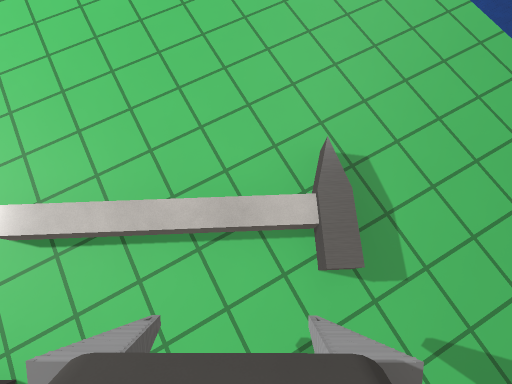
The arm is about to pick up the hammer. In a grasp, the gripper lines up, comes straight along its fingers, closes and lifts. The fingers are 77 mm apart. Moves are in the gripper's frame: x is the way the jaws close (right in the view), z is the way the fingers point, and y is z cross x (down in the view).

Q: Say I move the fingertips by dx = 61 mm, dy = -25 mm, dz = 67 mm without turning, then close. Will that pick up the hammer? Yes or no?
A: Yes

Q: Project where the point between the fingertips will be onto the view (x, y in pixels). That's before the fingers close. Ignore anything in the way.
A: (321, 237)

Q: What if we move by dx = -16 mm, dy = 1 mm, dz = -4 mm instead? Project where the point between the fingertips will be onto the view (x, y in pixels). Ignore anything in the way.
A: (201, 326)

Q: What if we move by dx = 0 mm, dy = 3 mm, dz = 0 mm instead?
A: (234, 326)

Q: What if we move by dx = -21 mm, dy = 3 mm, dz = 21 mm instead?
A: (202, 304)

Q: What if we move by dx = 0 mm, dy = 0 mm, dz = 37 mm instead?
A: (238, 288)

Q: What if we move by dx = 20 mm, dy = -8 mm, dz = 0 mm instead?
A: (272, 305)

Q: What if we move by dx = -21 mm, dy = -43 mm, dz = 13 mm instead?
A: (197, 233)

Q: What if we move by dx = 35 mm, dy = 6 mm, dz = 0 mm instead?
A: (301, 331)

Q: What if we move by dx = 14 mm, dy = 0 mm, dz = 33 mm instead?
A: (260, 290)
